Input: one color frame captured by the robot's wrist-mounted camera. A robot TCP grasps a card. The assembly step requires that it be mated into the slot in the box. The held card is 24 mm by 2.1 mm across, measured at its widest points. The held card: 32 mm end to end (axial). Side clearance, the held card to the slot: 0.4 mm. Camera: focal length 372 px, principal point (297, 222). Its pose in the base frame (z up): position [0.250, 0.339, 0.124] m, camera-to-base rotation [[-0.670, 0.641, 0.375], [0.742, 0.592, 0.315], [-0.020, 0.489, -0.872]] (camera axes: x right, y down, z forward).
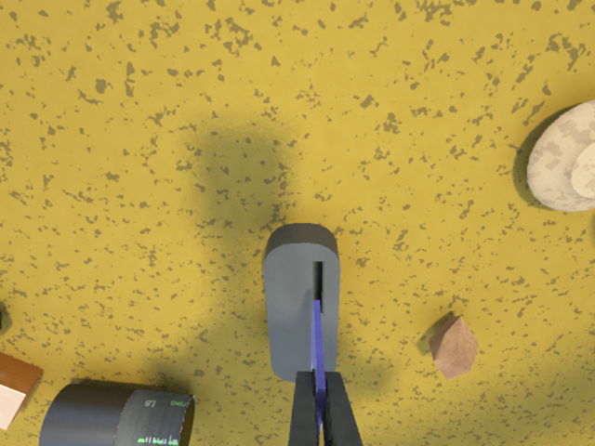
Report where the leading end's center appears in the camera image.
(314, 323)

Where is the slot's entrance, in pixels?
(318, 289)

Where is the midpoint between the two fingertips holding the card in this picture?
(317, 382)

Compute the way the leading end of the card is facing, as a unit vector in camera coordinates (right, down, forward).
[0.00, -0.56, 0.83]

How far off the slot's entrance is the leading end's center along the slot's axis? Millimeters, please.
12.9 mm

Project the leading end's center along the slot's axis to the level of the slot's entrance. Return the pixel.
(314, 299)

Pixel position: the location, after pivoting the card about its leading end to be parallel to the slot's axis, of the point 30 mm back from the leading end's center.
(316, 401)

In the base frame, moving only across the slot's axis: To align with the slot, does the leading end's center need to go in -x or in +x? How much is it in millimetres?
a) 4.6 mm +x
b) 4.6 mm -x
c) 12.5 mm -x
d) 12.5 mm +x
b

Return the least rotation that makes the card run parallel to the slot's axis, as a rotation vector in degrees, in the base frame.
[4, -3, 0]

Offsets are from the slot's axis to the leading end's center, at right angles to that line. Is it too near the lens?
No

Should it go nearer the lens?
Yes

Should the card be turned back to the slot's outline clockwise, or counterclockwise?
counterclockwise

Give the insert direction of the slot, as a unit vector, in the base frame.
[0.00, 0.00, -1.00]

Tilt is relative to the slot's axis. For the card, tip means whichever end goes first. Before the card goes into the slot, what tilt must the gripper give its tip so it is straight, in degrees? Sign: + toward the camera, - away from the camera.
-4.9°

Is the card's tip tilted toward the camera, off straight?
Yes.

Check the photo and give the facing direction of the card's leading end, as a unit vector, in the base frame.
[-0.05, -0.07, -1.00]

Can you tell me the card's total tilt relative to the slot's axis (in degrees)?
5.0°
